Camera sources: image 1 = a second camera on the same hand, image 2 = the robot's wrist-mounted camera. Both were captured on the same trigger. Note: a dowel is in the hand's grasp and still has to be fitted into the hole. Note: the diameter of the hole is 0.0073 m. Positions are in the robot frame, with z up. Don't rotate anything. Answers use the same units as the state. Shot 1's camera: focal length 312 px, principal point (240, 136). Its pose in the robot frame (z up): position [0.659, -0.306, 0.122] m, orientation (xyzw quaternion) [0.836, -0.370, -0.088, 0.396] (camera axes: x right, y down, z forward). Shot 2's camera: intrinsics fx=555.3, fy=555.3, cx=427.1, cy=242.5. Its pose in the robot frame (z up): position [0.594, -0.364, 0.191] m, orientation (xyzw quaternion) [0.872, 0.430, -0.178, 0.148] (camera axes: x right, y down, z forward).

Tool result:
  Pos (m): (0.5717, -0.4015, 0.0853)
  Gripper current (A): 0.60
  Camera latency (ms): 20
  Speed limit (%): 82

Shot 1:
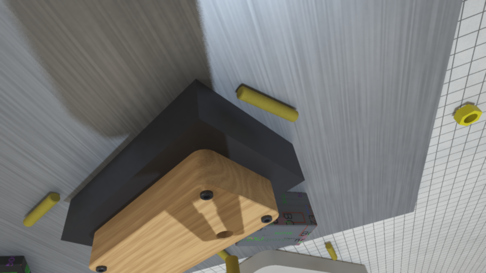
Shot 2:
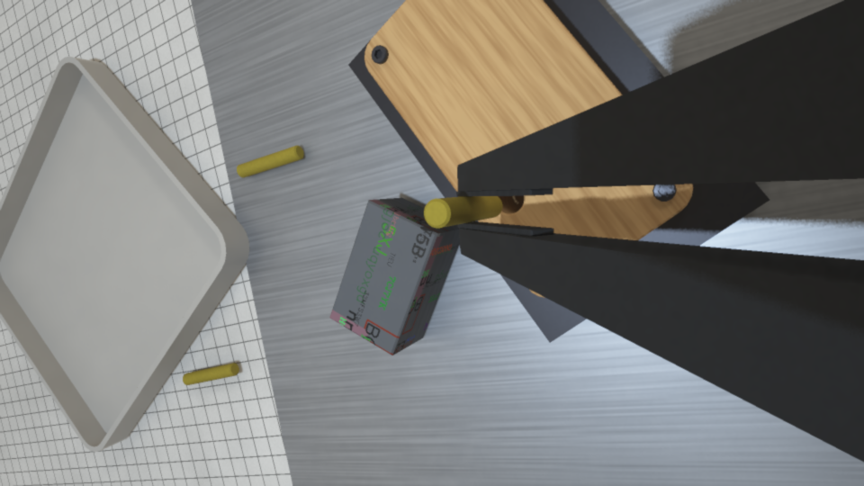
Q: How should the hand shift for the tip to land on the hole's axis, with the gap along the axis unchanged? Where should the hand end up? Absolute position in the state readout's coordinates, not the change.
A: (0.5713, -0.4000, 0.0853)
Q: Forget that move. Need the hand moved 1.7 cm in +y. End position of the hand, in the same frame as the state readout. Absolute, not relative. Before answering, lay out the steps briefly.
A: Now at (0.5717, -0.4015, 0.0853)
Move by (0.0000, 0.0170, 0.0000)
x: 0.5717 + 0.0000 = 0.5717
y: -0.4015 + 0.0170 = -0.3845
z: 0.0853 + 0.0000 = 0.0853
=> (0.5717, -0.3845, 0.0853)
